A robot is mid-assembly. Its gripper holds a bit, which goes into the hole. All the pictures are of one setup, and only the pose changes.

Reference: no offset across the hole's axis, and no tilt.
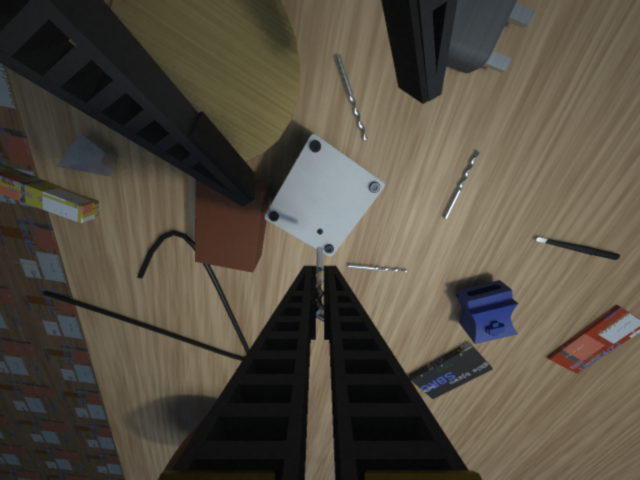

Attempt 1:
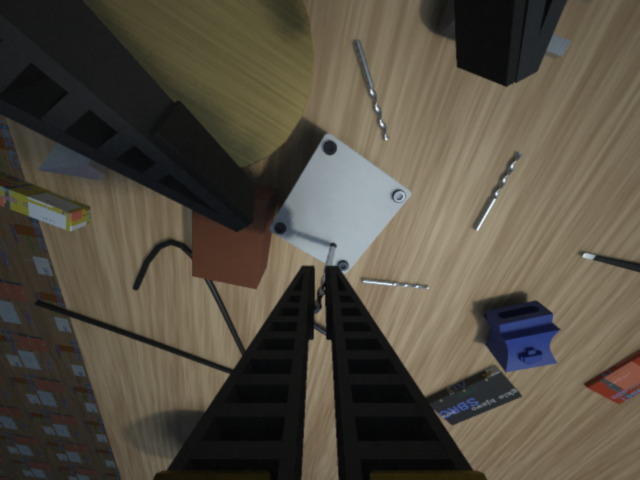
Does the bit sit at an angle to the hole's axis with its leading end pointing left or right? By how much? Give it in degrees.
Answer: Right, 8 degrees

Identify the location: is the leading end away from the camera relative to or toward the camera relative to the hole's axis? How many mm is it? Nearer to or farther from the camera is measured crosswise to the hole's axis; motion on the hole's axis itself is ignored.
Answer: 0 mm

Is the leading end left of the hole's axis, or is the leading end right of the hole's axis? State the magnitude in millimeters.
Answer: 0 mm

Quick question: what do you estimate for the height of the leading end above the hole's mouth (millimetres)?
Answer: 4 mm

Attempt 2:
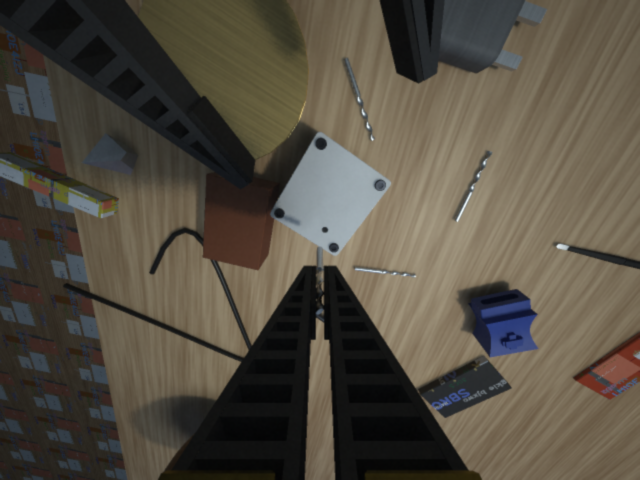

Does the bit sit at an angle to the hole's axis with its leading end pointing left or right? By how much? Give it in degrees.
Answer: Left, 4 degrees

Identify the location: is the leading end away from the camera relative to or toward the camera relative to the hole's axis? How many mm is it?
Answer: Away, 3 mm

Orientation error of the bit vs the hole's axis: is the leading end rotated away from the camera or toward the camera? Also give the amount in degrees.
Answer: Toward, 2 degrees

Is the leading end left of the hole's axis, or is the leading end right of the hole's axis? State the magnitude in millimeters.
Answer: Left, 1 mm

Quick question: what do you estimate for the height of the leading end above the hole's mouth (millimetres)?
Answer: 26 mm

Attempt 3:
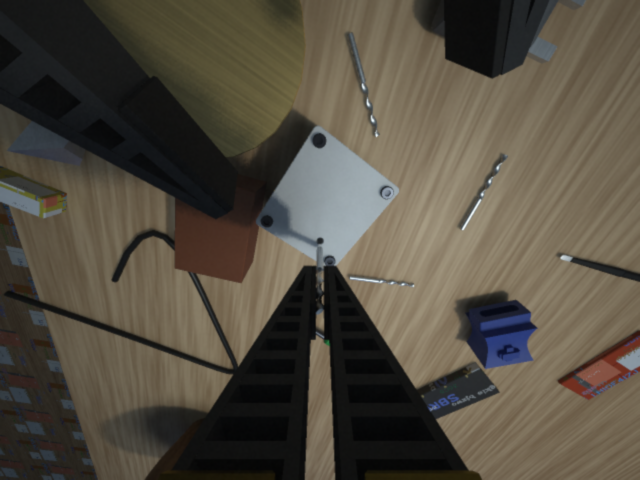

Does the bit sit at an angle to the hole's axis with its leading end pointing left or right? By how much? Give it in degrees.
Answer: 0 degrees

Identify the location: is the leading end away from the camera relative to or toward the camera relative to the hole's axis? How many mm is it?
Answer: Away, 3 mm

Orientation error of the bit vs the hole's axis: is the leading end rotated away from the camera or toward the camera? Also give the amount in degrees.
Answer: Away, 1 degree

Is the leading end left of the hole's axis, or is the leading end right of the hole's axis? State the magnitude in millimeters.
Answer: 0 mm

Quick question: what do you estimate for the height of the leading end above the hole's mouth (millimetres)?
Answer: 4 mm

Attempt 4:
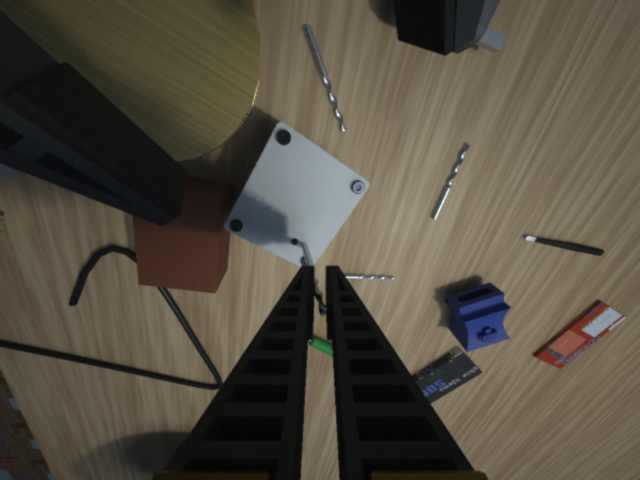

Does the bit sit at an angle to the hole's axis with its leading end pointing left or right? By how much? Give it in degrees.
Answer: Left, 6 degrees

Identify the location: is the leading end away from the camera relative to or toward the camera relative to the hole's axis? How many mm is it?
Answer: Away, 2 mm

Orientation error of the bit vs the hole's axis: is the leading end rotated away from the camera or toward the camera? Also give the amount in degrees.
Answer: Toward, 4 degrees

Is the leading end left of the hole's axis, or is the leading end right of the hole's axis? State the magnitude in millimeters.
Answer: Right, 5 mm

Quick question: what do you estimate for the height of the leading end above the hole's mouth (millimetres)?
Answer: 0 mm

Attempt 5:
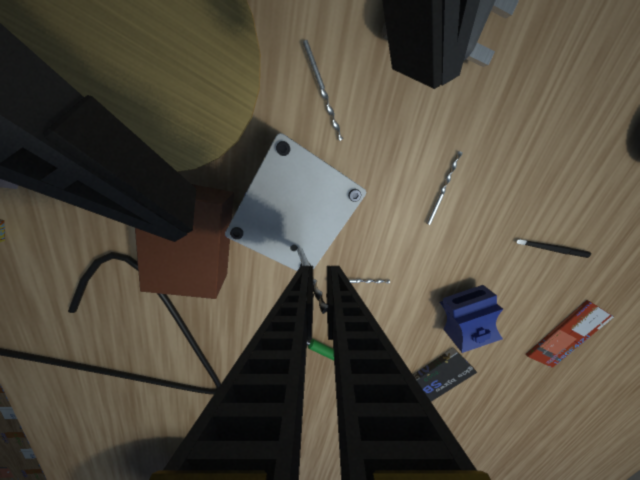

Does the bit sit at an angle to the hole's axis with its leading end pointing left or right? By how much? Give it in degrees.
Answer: Left, 8 degrees

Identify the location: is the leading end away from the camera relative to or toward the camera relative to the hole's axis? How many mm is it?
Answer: 0 mm

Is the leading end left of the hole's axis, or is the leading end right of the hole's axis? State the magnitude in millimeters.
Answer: Right, 3 mm

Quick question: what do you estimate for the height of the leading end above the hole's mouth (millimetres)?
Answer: 3 mm

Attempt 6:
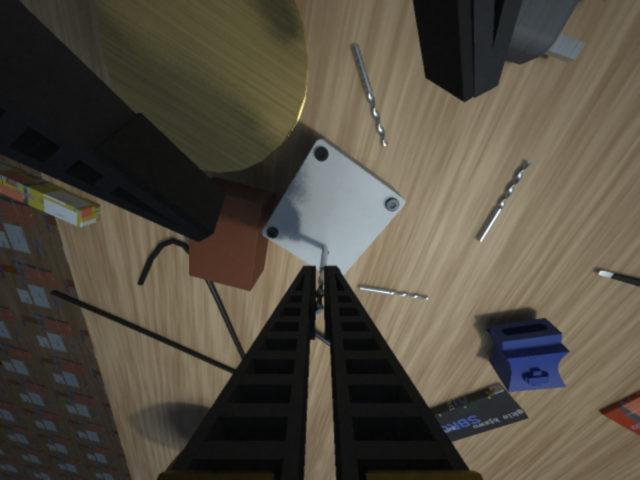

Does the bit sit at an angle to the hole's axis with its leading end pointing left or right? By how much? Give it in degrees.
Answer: Left, 2 degrees

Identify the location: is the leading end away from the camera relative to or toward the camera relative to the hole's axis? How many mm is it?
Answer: Toward, 3 mm

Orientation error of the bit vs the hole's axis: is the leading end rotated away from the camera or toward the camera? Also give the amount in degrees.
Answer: 0 degrees

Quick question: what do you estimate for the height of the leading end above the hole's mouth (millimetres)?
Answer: 1 mm

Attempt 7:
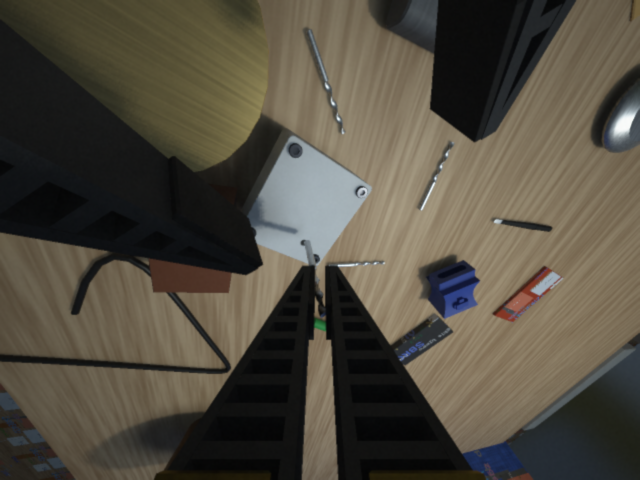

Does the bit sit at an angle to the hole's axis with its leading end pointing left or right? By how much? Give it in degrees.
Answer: Right, 3 degrees

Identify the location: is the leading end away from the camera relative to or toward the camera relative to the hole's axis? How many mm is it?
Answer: Toward, 6 mm

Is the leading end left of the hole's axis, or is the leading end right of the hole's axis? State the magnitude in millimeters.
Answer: Right, 2 mm

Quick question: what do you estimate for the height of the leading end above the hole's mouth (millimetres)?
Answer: 9 mm
